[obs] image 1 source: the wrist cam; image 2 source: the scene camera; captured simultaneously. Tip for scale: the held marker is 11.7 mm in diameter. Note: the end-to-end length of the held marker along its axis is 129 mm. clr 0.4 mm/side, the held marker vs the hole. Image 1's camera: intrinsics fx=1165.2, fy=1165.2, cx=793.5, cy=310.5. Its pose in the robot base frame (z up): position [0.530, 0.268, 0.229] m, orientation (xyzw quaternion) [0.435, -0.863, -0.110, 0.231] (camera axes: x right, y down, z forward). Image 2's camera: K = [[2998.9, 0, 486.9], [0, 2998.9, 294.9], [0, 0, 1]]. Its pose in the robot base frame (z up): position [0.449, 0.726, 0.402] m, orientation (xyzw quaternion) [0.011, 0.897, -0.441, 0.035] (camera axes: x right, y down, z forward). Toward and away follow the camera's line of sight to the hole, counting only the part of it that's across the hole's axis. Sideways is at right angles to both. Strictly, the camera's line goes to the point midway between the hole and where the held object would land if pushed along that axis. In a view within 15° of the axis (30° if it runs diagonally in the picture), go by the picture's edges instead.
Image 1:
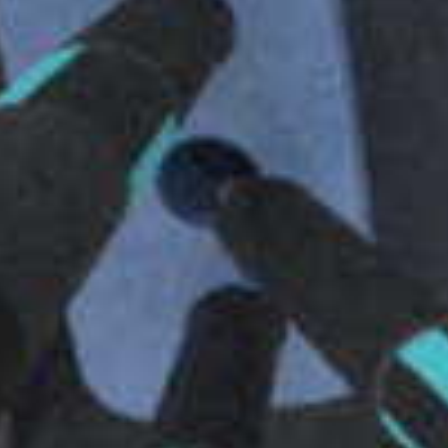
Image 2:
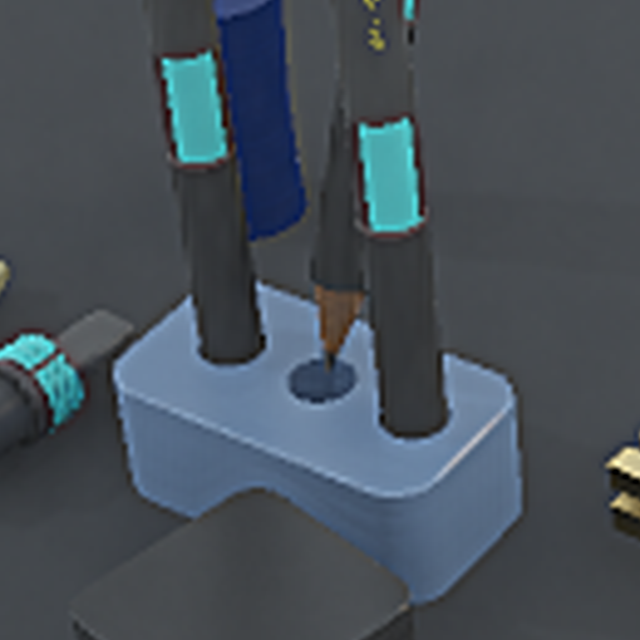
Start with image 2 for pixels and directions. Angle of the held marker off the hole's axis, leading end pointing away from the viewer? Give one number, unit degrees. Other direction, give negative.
-15
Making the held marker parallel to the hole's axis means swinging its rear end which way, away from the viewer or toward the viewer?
toward
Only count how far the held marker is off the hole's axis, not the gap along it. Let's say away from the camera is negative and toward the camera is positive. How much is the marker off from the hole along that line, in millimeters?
-2 mm
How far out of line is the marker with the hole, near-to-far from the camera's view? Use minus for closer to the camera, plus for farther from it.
+2 mm
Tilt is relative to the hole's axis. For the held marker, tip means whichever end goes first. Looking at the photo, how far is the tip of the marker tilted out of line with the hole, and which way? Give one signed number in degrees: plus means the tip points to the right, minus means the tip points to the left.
-15°
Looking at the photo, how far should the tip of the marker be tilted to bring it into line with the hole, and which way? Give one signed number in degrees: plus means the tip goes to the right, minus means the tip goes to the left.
15°
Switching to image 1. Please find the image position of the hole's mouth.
(210, 184)
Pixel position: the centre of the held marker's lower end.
(226, 184)
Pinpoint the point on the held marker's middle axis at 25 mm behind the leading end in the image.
(290, 244)
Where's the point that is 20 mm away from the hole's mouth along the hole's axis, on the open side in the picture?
(186, 236)
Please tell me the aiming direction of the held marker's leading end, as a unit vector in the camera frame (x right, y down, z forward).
[-0.63, -0.34, 0.70]
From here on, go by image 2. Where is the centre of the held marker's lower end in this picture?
(328, 370)
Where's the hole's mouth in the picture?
(322, 380)
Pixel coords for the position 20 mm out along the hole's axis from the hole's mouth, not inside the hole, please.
(309, 290)
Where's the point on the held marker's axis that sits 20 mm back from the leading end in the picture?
(344, 265)
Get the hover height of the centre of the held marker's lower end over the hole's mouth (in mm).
1
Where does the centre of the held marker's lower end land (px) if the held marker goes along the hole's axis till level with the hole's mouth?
(328, 373)
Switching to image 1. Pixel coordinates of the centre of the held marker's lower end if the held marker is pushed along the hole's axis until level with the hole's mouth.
(227, 183)
